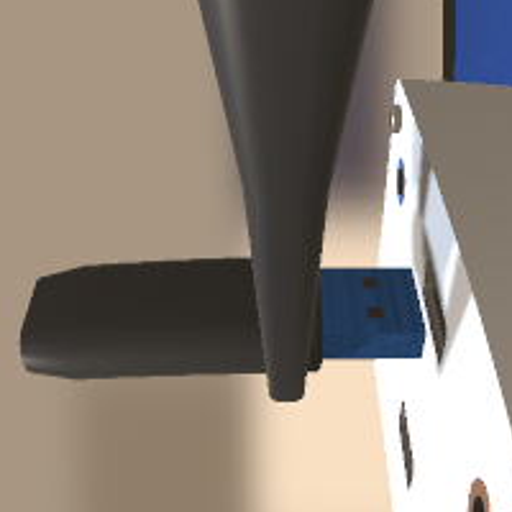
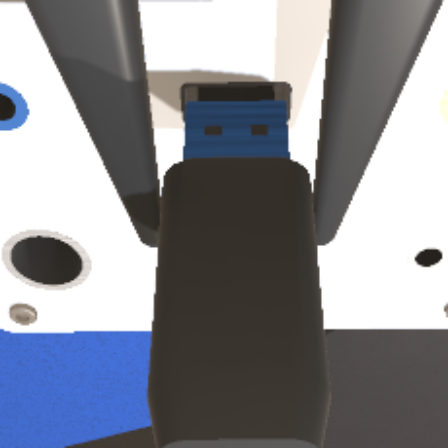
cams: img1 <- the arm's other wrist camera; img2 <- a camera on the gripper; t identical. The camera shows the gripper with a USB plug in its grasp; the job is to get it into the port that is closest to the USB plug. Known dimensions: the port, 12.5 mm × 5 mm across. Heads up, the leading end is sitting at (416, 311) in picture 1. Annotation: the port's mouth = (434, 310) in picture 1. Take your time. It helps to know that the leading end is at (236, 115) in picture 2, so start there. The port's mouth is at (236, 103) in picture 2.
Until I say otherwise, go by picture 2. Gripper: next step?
It's lined up and straight, so push it straight in.
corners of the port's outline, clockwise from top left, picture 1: (428, 263), (446, 332), (439, 361), (423, 292)
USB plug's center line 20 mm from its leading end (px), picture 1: (251, 313)
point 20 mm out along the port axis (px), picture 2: (237, 218)
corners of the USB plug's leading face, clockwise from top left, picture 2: (185, 100), (286, 99), (284, 130), (187, 131)
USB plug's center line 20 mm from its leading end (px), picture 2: (237, 233)
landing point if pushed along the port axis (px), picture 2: (236, 104)
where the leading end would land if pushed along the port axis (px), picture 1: (434, 311)
